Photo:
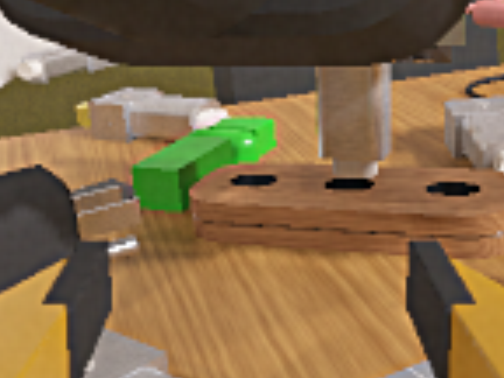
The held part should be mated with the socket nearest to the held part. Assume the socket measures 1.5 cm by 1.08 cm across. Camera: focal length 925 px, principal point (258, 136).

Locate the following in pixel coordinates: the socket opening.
(349, 184)
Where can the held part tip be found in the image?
(354, 173)
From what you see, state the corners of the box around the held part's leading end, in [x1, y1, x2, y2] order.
[334, 168, 376, 178]
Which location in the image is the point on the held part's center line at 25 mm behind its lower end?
(353, 90)
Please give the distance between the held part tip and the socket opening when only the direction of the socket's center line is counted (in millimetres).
2.0 mm
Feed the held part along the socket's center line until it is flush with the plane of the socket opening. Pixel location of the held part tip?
(355, 180)
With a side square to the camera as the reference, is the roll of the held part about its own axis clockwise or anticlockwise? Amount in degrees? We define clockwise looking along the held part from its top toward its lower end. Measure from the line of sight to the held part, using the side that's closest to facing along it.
Hard to tell from this view: probably between 47° clockwise and 11° clockwise. I'd look again from closer, or from another side.
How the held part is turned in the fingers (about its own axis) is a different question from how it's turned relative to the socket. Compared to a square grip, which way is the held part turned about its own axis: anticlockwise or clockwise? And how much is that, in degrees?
Can't tell exactly from this view: somewhere between 18° clockwise and 18° anticlockwise. I'd look again from closer, or from another side.
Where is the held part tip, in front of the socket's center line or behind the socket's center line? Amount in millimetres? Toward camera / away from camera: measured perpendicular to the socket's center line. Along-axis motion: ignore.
Unclear from this view: probably between 2.0 mm in front and 11.0 mm behind. A closer look or another angle would help.
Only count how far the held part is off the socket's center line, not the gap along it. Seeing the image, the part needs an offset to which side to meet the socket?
The left
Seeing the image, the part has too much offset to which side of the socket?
The right
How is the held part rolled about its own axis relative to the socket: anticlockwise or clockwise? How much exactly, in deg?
Unclear from this view: somewhere between 11° clockwise and 26° anticlockwise. I'd look again from closer, or from another side.
